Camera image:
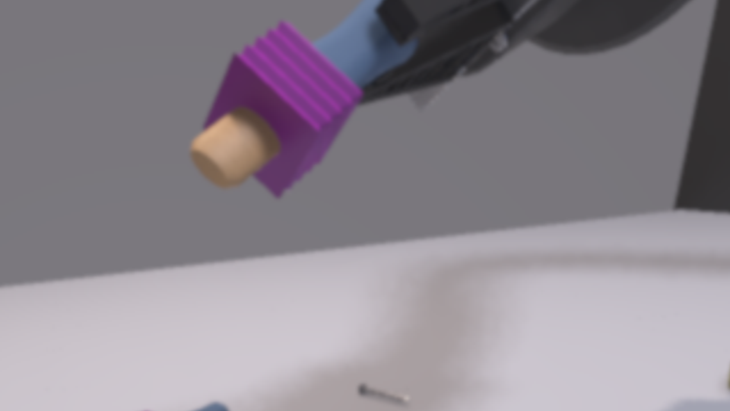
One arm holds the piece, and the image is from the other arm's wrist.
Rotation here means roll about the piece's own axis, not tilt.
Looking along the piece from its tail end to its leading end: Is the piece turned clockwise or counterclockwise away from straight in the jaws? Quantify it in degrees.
9° clockwise

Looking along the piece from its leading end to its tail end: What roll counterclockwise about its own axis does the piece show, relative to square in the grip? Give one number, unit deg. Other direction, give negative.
9

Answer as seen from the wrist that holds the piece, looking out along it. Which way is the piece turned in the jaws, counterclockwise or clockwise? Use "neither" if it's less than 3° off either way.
Clockwise

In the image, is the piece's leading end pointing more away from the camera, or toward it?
Toward
